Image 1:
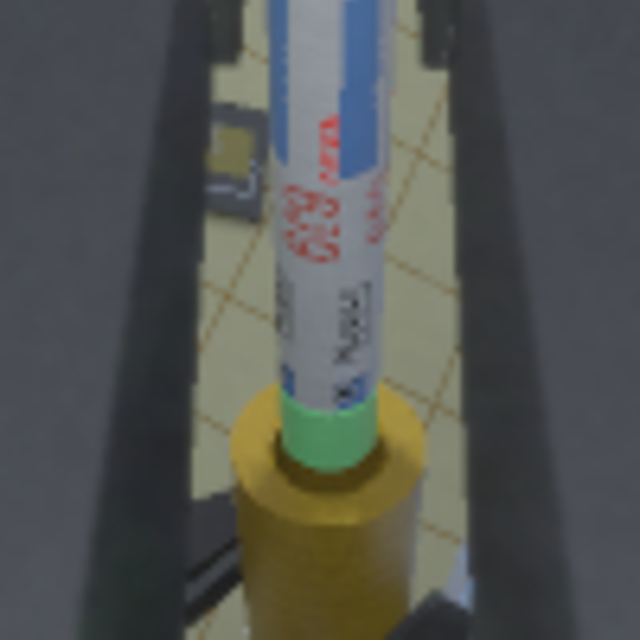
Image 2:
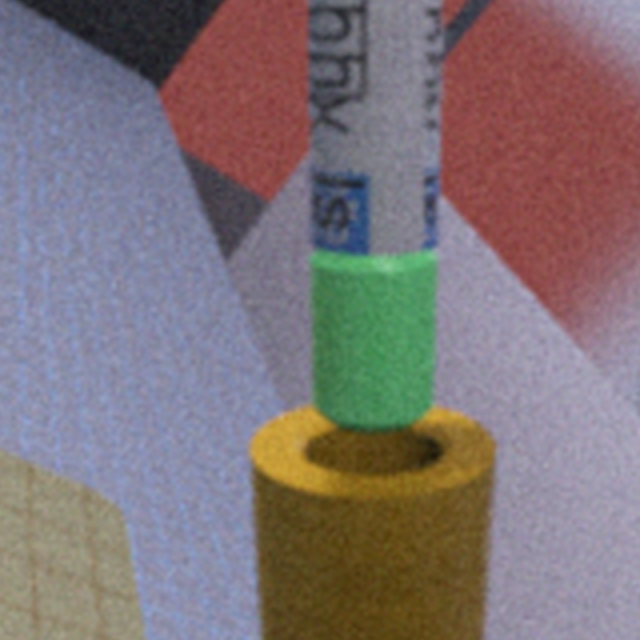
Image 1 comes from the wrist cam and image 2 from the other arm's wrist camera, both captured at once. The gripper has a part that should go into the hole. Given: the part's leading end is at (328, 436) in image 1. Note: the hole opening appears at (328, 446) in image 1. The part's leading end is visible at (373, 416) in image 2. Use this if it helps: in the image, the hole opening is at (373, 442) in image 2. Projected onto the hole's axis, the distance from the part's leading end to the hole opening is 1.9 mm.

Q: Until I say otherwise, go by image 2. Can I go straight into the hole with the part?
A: Yes. It's lined up and straight, so slide it straight in.
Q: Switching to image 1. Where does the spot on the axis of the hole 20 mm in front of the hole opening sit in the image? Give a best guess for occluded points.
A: (328, 334)
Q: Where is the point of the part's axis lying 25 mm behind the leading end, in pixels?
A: (329, 288)
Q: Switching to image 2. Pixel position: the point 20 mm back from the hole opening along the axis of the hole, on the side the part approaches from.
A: (374, 144)
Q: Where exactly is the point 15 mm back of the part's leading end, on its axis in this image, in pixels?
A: (374, 193)
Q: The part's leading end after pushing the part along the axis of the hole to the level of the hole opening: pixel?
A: (373, 442)
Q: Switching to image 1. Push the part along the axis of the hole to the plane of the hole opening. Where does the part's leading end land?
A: (328, 446)
